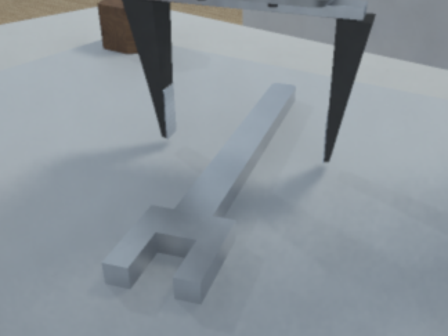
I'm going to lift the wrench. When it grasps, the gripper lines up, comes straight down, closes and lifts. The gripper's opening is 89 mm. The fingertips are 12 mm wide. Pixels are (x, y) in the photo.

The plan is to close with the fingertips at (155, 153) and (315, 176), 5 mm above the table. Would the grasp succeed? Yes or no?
Yes
